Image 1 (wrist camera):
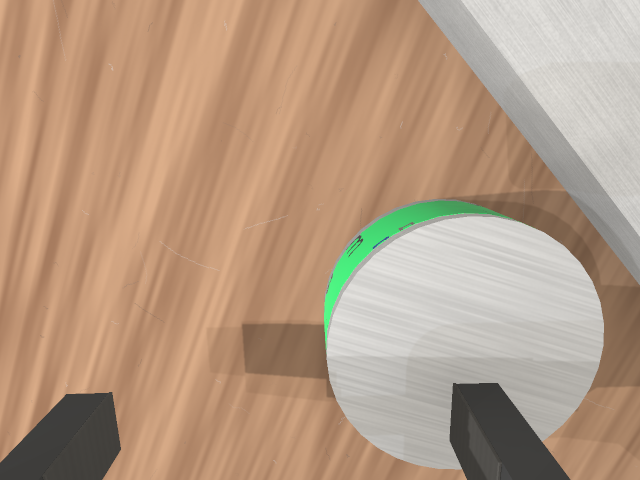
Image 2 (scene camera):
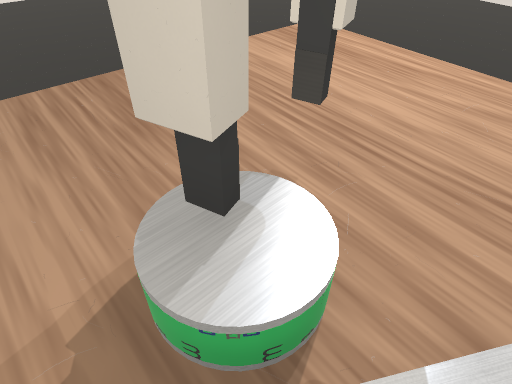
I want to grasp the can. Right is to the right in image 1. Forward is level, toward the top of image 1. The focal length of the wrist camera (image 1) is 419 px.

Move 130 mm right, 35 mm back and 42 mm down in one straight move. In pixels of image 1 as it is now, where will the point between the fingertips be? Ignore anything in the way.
[613, 421]

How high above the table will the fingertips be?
5 mm

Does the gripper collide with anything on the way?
Yes.
